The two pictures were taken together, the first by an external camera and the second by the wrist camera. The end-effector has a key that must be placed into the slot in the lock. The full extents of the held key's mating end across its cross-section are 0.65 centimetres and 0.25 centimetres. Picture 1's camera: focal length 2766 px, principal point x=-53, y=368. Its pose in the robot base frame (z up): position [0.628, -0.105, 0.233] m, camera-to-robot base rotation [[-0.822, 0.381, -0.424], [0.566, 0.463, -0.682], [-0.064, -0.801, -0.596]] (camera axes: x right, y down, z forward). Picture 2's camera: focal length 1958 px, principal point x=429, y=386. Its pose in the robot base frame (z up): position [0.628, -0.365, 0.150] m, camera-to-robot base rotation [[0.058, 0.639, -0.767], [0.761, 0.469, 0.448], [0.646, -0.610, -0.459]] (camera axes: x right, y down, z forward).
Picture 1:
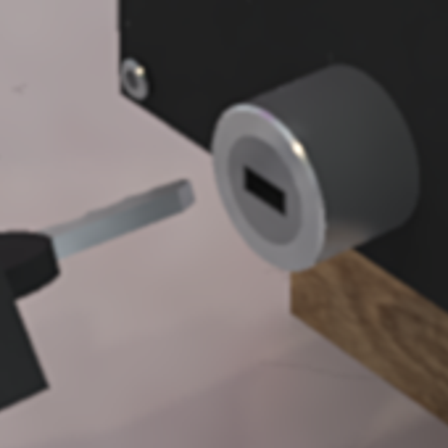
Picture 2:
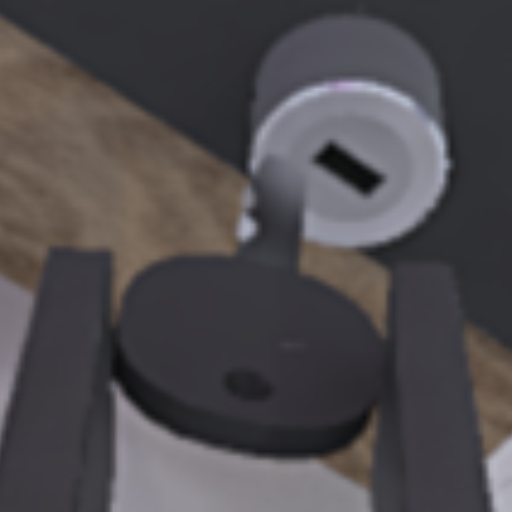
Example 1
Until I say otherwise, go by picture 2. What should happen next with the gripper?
Tilt the key's back end 3° to the right and 2° away from the viewer, pivoting on its tip. Roll it 25° clockwise, as seen from its back end. Shift the key 7.2 mm to the right and 3.1 mm away from the viewer. Then slide it straight in.
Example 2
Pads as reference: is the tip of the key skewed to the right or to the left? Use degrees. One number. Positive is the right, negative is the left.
3
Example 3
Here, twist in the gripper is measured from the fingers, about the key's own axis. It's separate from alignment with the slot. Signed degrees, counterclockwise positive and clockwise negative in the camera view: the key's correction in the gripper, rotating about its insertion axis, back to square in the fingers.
11°
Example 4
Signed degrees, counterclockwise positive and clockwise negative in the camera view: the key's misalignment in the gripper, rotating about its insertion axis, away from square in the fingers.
-11°
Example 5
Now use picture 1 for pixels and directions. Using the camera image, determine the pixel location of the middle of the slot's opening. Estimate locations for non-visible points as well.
x=264, y=190
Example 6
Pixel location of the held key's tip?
x=188, y=190
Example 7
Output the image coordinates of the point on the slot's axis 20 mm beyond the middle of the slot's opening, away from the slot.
x=113, y=257
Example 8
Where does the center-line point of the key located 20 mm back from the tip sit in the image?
x=31, y=250
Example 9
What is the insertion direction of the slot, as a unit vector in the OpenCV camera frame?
[0.83, -0.37, 0.41]
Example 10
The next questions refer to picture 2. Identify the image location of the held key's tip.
x=273, y=166
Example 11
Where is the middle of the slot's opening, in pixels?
x=349, y=169
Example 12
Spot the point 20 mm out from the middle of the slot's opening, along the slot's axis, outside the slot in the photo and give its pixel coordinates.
x=352, y=291
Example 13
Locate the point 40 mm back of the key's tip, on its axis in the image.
x=239, y=427
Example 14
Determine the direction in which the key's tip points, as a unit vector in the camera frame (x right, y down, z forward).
[0.00, -0.60, 0.80]
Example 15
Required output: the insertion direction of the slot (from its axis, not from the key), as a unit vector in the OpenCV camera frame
[-0.05, -0.63, 0.77]
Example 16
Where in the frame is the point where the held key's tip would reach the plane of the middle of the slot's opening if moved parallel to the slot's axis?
x=274, y=141
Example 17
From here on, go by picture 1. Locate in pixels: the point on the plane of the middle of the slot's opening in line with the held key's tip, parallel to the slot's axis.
x=220, y=176
